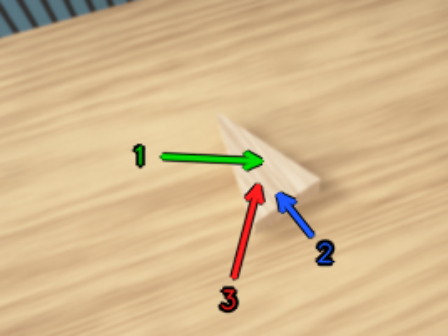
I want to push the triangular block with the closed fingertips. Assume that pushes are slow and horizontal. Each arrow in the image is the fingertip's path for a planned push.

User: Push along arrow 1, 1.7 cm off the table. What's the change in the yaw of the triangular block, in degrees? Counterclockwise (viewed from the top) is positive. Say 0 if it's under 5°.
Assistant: -23
